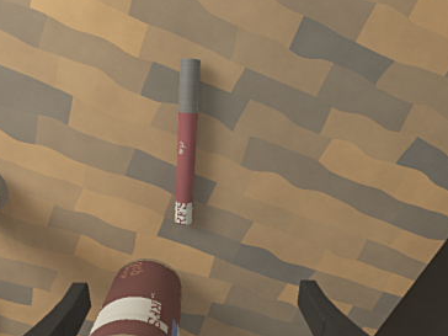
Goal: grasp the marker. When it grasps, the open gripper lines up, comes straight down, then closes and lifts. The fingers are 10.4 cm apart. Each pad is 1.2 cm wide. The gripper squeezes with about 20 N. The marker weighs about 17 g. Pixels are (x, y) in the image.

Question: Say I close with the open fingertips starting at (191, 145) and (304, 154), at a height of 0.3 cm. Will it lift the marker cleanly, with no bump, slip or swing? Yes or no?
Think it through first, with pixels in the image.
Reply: Way in: a finger hits the marker at (186, 155).
Answer: No
